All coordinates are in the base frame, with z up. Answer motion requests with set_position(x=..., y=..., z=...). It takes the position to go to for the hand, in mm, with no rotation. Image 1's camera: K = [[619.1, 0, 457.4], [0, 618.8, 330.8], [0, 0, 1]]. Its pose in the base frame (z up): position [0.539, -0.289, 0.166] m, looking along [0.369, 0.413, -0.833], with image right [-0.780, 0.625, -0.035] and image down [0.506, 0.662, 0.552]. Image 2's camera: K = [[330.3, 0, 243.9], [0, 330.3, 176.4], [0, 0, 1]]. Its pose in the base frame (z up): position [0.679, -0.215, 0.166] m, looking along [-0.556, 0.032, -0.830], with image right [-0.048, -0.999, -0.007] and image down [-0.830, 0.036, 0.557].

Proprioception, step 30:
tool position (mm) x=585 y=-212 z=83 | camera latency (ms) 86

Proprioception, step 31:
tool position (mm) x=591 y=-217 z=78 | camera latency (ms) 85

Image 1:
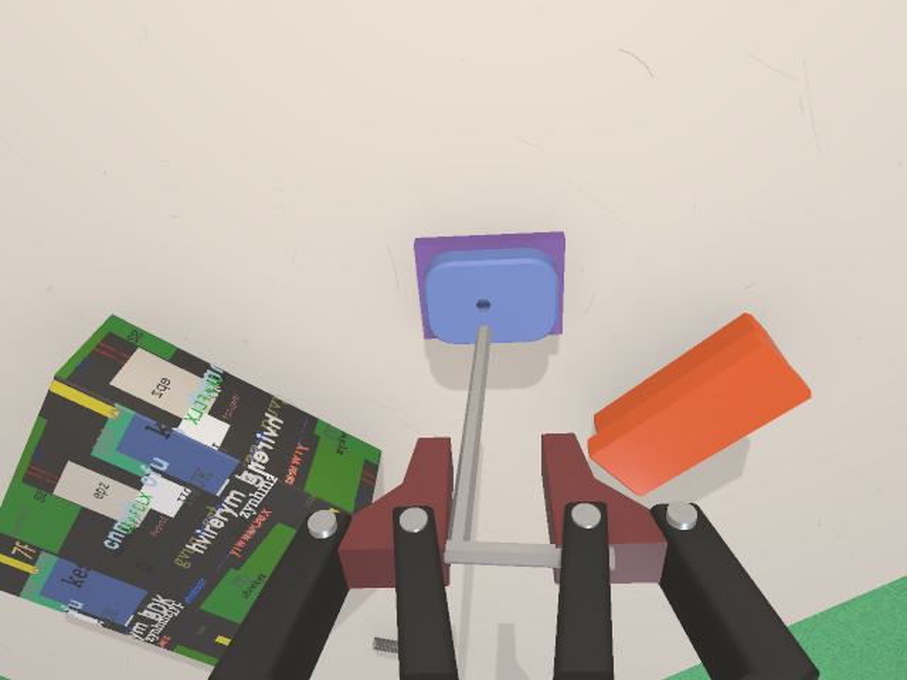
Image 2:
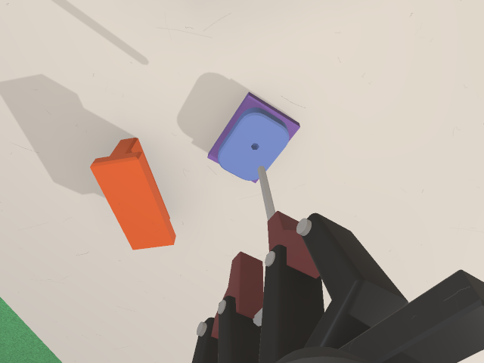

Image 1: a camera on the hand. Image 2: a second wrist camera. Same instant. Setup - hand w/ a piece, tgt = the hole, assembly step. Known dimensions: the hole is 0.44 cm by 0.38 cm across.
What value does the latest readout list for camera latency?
85 ms
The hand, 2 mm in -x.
set_position(x=589, y=-217, z=78)
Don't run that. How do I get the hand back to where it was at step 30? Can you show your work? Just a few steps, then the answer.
Now at x=591 y=-217 z=78
Move by x=-6 y=5 z=5
x: 591 - 6 = 585
y: -217 + 5 = -212
z: 78 + 5 = 83
So: set_position(x=585, y=-212, z=83)
